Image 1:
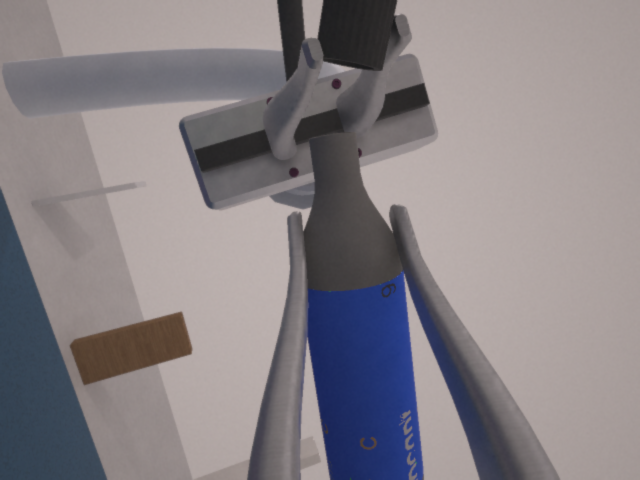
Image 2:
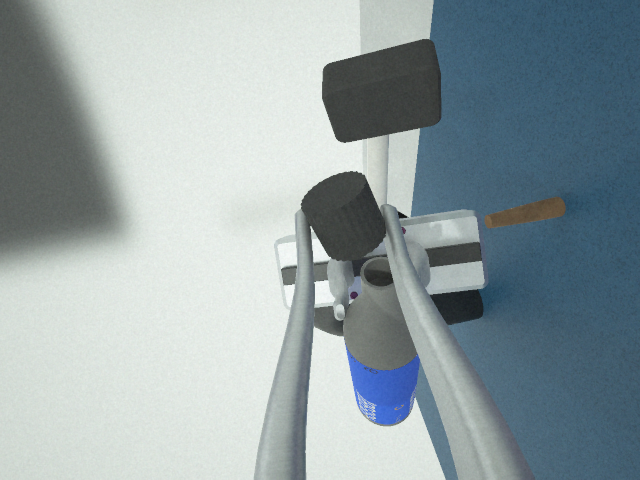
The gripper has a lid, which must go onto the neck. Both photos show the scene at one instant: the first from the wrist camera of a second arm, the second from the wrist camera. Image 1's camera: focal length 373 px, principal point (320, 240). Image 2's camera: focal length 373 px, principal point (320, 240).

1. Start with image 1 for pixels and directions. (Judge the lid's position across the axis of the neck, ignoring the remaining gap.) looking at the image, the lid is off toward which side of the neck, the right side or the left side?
the right side

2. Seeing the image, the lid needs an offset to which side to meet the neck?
The left

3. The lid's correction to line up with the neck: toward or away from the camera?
Toward

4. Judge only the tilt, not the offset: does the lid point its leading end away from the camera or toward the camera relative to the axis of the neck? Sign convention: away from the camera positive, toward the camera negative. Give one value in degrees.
8.9

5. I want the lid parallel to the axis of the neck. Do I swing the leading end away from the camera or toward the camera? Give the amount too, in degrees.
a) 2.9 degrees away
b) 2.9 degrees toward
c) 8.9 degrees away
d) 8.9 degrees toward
d

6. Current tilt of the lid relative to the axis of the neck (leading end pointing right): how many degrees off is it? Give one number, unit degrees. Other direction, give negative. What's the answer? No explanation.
-18.6

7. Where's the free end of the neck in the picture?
(332, 135)

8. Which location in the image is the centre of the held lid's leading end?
(348, 64)

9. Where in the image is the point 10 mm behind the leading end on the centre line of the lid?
(356, 22)

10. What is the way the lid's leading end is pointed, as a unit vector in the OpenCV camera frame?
[-0.17, 0.92, 0.36]

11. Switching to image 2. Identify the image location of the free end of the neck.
(380, 272)

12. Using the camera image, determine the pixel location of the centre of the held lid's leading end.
(355, 238)

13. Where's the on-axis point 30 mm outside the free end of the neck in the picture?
(378, 202)

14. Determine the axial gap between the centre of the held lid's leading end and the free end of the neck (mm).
18 mm

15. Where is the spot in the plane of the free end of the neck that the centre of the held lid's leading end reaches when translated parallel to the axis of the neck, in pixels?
(359, 275)

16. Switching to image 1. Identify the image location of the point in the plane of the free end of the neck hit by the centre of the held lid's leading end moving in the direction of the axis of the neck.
(356, 132)
